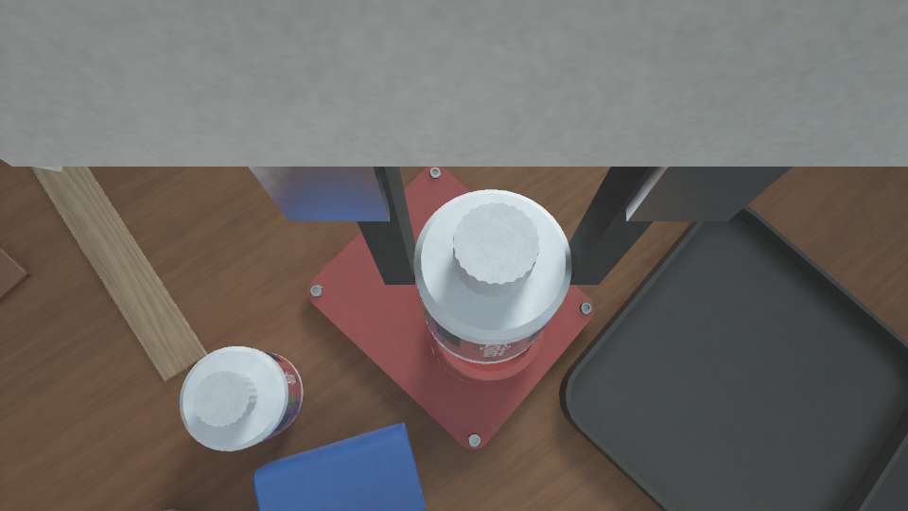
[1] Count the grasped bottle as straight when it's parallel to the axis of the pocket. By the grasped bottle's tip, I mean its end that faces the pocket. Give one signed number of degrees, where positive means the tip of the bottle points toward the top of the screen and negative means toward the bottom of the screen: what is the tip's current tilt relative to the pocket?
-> -6.2
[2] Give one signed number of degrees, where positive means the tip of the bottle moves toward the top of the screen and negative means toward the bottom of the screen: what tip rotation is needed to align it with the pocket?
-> 6.2
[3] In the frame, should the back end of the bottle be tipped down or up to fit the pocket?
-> down
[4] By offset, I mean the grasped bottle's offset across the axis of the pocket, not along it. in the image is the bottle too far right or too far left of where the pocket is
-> too far left
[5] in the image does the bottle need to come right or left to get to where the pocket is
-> right
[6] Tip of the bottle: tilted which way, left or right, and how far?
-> 5.3° to the right
